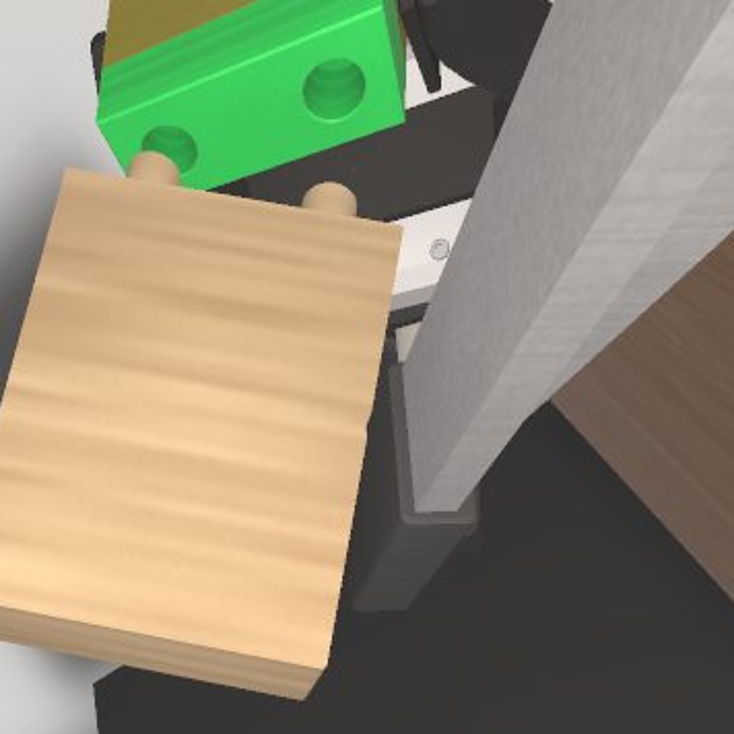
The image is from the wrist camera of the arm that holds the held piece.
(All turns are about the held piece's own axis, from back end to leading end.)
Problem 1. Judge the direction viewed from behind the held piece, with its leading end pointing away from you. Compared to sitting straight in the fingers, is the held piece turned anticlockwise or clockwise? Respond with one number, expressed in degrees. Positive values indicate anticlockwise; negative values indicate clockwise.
0
